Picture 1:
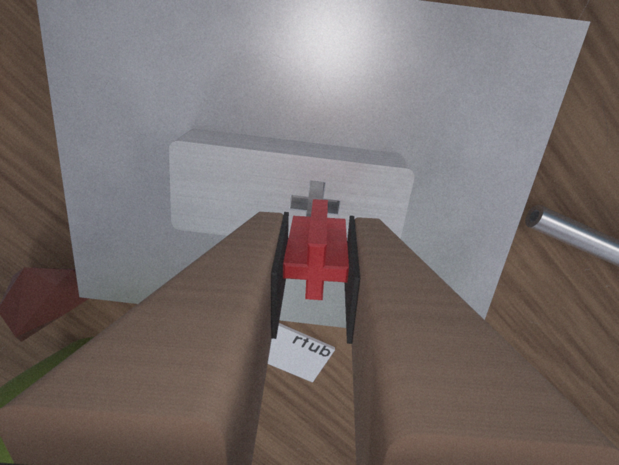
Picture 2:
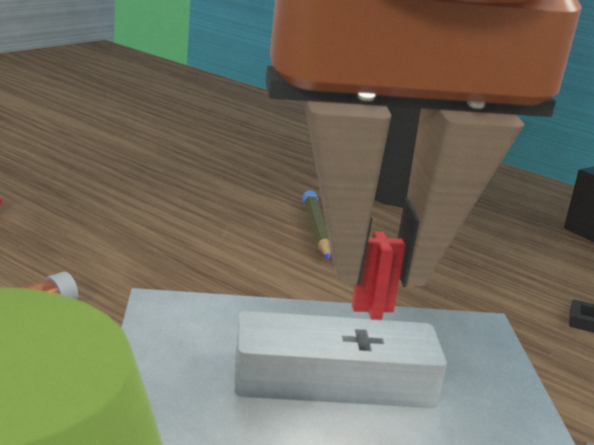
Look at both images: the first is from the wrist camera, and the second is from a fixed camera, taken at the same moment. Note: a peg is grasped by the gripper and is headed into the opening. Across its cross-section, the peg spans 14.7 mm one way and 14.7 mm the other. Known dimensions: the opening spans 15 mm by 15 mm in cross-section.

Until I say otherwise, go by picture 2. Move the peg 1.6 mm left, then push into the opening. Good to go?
Not yet. Turn the peg 4° clockwise, as seen from its tail end. Then make that move, and push it straight in.
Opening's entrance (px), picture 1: [314, 204]
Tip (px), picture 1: [318, 223]
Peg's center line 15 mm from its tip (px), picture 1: [317, 247]
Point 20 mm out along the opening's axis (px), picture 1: [312, 232]
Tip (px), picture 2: [372, 310]
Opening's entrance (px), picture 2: [363, 339]
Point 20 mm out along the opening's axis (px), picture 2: [370, 290]
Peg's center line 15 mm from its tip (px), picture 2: [378, 273]
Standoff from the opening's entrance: 12.5 mm
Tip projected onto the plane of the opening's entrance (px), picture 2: [367, 340]
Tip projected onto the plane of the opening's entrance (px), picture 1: [319, 206]

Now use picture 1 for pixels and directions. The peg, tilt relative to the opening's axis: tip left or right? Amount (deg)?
1° right

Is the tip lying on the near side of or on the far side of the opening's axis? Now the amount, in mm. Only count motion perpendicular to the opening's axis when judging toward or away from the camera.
0.5 mm to the far side
